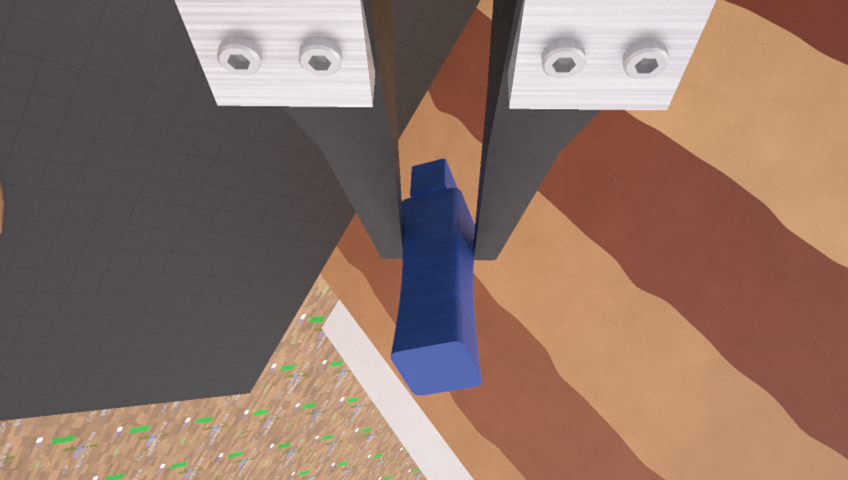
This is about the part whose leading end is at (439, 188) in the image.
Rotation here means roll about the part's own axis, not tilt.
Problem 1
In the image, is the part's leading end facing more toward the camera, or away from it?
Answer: Away

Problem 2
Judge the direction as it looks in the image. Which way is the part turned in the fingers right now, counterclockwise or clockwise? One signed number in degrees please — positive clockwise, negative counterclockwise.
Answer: -19

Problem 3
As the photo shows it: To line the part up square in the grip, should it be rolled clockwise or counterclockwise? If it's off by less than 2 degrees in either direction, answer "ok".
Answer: Clockwise

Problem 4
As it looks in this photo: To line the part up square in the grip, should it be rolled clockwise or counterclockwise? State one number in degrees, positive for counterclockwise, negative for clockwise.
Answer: -19
